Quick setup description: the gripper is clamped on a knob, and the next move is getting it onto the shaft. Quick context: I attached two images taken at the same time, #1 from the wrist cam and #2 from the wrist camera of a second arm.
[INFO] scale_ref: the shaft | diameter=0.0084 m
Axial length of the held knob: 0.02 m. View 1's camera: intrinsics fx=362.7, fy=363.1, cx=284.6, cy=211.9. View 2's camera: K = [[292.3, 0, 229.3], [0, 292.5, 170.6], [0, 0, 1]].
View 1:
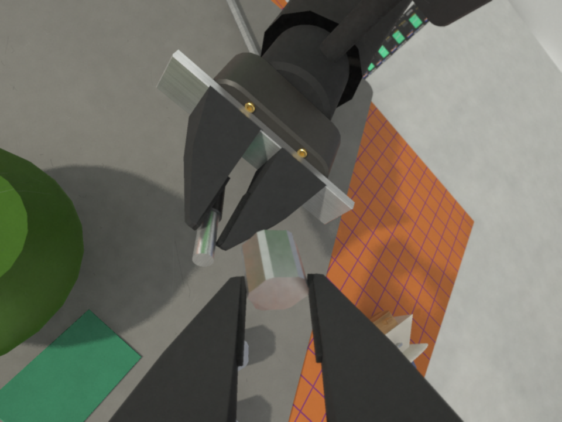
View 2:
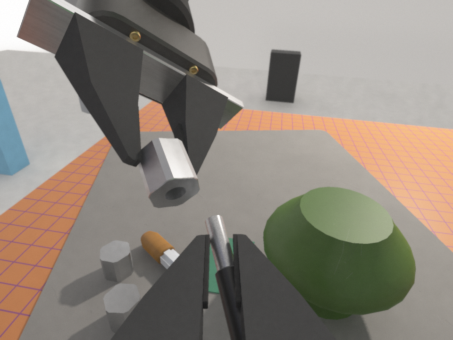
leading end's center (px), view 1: (269, 247)
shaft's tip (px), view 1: (203, 260)
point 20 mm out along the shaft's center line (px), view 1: (196, 304)
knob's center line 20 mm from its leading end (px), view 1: (279, 293)
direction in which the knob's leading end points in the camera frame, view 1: [-0.19, -0.71, 0.68]
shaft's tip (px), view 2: (213, 220)
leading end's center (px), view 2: (175, 193)
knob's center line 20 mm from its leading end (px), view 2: (161, 155)
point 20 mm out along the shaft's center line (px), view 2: (204, 185)
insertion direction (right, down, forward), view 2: [0.27, 0.77, -0.58]
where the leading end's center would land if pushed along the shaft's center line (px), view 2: (176, 198)
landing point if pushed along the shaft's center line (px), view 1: (269, 242)
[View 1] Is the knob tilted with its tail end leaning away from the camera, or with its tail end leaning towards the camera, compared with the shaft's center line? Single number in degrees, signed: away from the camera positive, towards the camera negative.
1
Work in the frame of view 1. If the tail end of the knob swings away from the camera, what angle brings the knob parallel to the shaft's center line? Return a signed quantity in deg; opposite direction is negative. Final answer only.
-1
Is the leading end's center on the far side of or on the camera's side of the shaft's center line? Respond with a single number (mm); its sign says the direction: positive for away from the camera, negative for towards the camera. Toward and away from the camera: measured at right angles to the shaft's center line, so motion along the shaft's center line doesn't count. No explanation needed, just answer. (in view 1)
-13.0
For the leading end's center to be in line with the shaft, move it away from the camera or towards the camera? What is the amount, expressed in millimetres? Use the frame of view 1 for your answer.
away, 13.0 mm
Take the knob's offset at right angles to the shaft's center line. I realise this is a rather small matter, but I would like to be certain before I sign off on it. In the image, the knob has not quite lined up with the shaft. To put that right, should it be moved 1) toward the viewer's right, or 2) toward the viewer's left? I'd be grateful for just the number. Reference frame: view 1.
2
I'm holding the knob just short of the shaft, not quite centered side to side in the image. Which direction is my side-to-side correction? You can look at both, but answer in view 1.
Leftward.
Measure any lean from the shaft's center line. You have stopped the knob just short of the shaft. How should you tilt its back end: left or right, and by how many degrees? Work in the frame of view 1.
Left, 9°
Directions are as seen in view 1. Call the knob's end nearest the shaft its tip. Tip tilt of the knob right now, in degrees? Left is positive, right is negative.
+9°
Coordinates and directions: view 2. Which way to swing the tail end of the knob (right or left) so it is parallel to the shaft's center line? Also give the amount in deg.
right, 8°
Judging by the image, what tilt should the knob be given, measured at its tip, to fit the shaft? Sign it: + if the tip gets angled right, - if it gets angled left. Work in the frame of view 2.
-8°
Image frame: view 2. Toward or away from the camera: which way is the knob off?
Toward the camera
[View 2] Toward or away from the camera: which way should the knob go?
Away from the camera
